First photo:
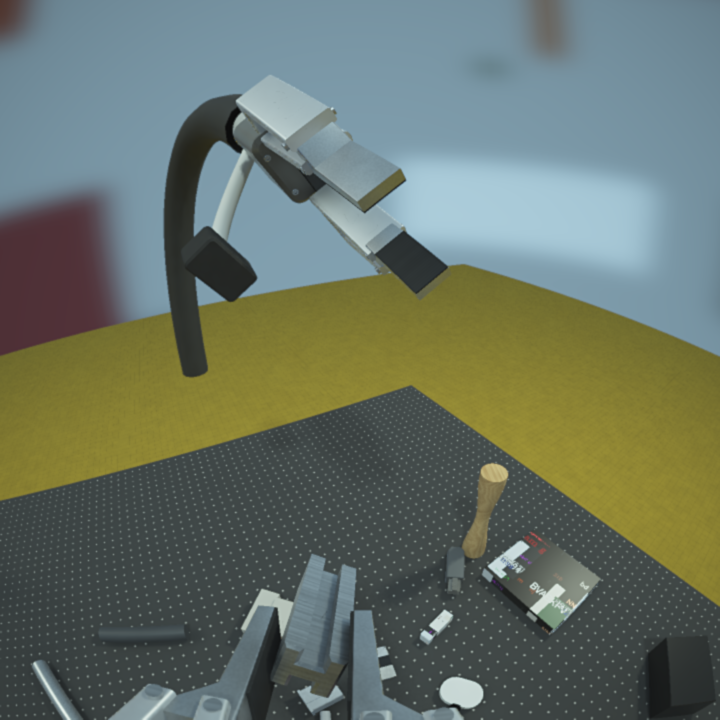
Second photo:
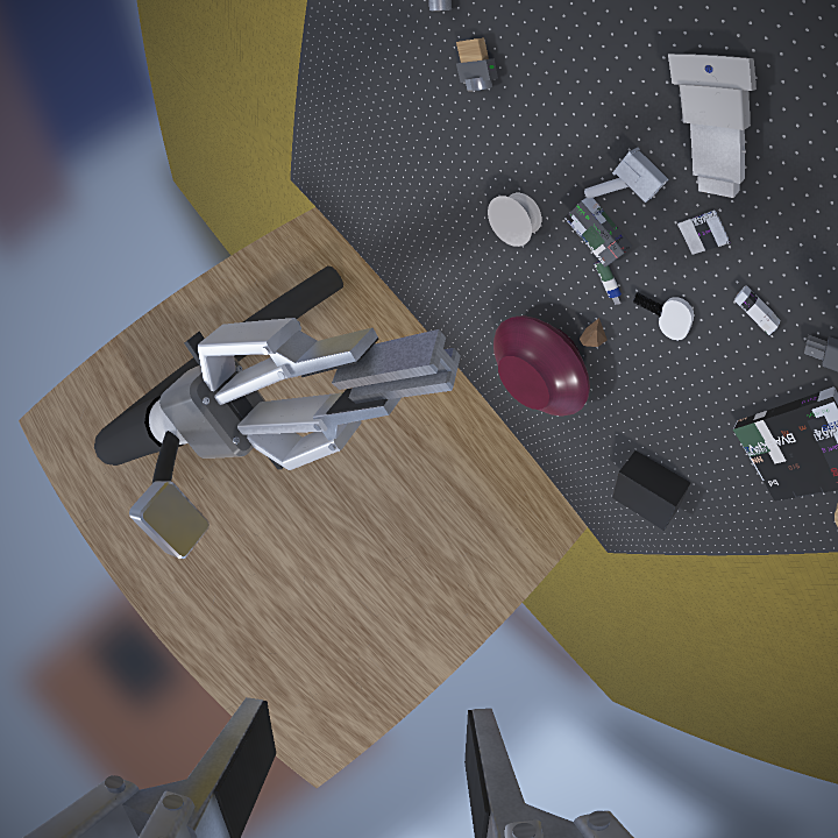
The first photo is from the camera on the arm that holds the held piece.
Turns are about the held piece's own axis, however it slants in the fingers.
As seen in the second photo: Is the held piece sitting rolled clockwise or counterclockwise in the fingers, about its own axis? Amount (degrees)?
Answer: counterclockwise, 20 degrees
